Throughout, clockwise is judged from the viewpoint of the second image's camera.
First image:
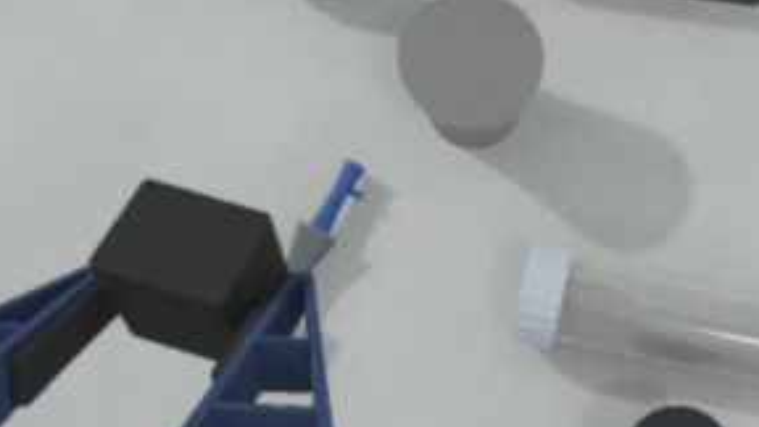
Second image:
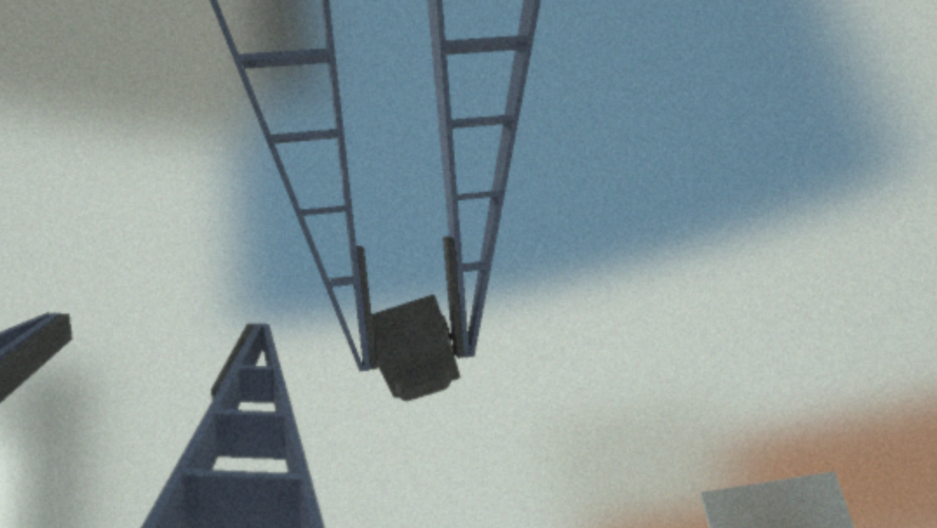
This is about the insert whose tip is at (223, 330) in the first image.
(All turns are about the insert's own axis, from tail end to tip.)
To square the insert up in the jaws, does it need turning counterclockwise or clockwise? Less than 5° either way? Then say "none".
clockwise
